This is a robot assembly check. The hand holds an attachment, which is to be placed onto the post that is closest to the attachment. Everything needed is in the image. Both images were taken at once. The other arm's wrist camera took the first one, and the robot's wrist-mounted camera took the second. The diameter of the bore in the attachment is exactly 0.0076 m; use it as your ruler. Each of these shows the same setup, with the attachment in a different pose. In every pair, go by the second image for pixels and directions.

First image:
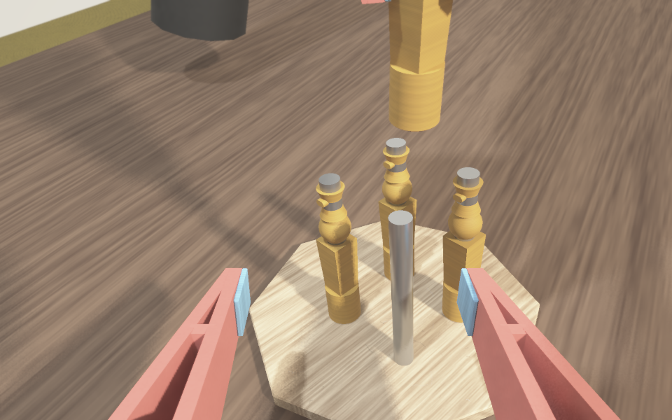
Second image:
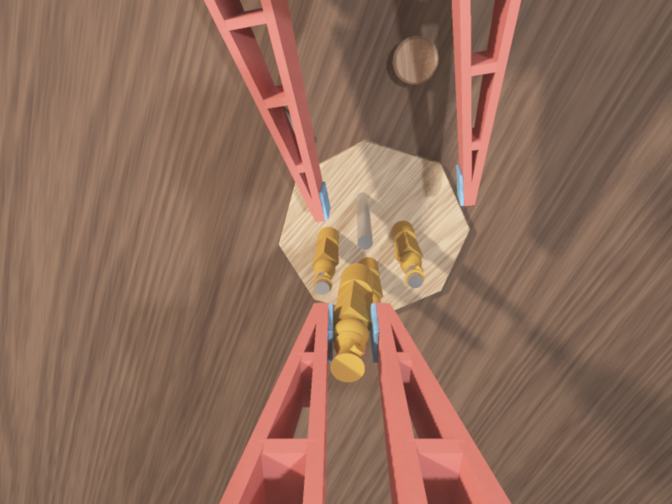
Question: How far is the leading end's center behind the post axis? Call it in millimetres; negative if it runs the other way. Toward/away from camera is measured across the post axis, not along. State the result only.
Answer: 1.5

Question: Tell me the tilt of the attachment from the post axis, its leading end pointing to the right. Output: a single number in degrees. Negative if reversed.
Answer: 3

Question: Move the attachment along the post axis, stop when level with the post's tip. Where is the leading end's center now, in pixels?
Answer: (356, 246)

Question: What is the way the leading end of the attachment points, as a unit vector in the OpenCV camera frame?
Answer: [0.09, -0.37, 0.93]

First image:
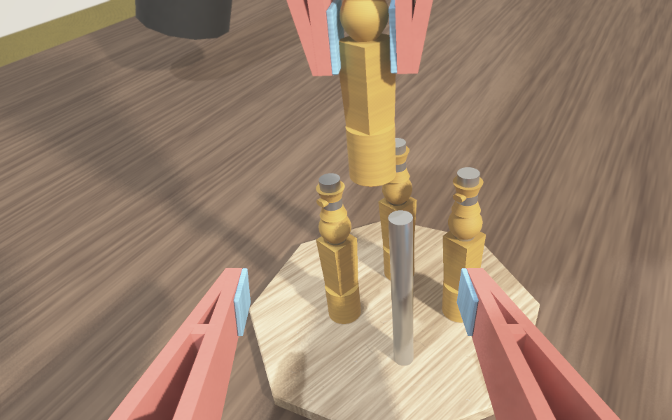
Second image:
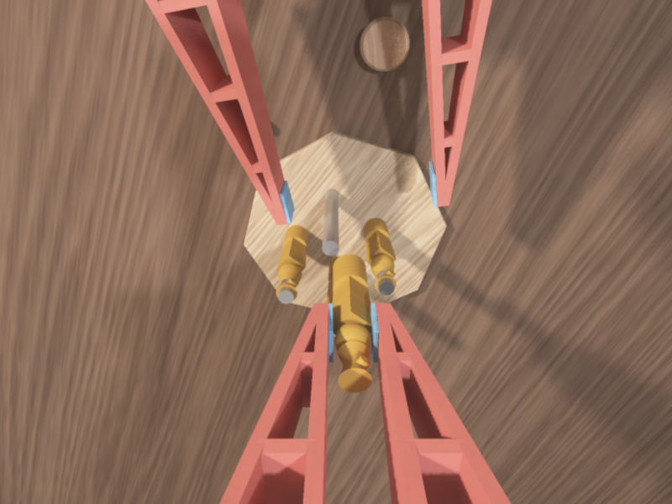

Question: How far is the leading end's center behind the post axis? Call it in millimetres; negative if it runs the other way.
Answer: 1.7

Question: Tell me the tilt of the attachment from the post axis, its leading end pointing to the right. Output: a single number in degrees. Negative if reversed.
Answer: 0

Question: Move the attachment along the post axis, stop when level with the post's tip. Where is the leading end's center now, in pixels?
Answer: (348, 251)

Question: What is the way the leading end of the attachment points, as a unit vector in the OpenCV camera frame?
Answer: [0.00, -0.50, 0.86]
